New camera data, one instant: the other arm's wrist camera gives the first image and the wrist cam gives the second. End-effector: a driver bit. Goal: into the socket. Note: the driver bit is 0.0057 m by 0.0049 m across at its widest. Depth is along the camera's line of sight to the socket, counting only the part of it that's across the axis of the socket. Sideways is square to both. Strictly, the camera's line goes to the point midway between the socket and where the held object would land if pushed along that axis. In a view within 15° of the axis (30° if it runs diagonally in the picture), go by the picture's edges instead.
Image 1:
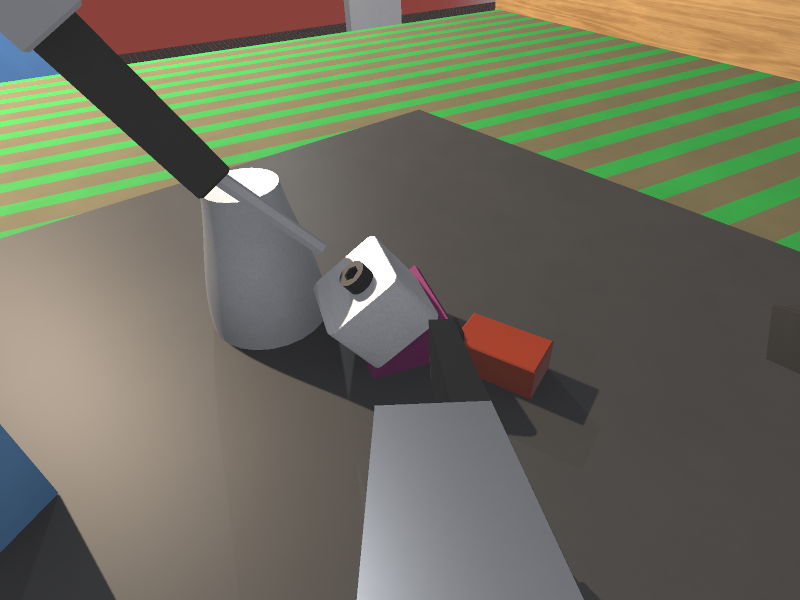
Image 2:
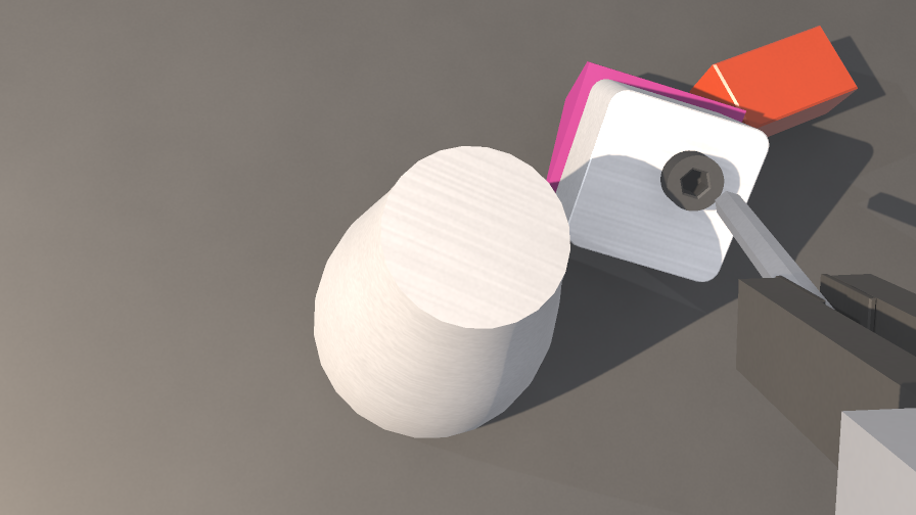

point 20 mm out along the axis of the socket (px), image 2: [720, 202]
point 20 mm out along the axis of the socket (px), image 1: [319, 245]
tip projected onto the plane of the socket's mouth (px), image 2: [703, 184]
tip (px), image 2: [727, 203]
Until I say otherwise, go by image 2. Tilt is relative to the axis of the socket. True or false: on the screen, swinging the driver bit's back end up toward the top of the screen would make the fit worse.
False
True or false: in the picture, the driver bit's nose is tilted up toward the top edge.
True
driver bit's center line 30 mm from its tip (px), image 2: [768, 257]
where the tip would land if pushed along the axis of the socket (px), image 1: [352, 275]
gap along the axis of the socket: 19.1 mm
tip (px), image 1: [322, 249]
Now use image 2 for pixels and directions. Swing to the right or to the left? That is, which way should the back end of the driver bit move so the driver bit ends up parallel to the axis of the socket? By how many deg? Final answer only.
right, 2°
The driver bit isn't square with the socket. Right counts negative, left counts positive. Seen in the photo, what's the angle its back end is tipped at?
2°
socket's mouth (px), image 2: [695, 183]
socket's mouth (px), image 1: [351, 273]
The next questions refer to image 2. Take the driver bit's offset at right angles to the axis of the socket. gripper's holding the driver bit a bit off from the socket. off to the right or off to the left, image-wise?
to the right
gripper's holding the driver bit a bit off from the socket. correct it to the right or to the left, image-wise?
to the left
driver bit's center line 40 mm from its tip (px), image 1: [237, 190]
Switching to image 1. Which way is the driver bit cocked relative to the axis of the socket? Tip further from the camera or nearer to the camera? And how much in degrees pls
nearer, 2°
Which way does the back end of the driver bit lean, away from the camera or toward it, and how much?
Away from the camera, 2 degrees.
